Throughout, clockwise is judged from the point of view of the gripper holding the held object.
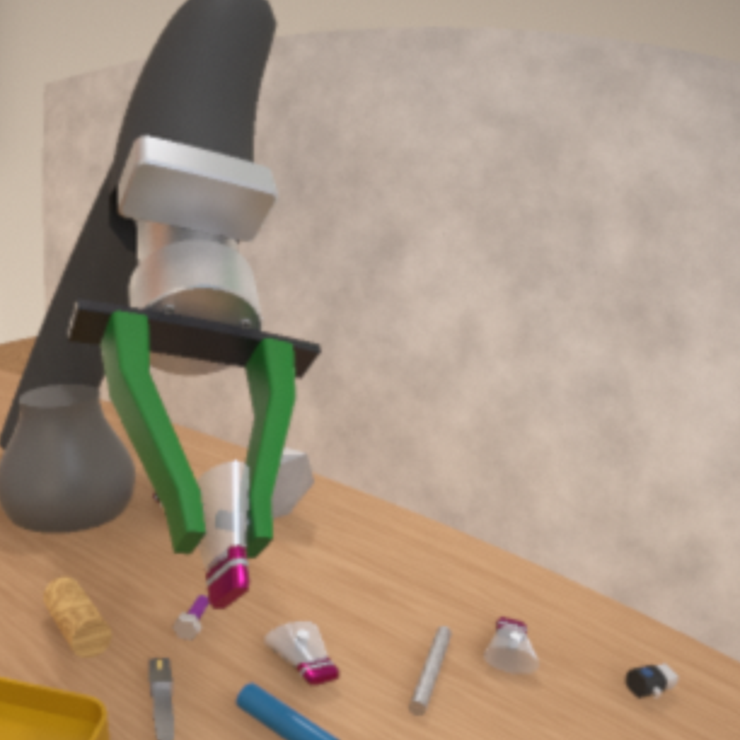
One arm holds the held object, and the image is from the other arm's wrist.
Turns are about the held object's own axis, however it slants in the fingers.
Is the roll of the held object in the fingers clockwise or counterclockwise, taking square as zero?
Counterclockwise
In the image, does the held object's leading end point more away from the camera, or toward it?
Toward
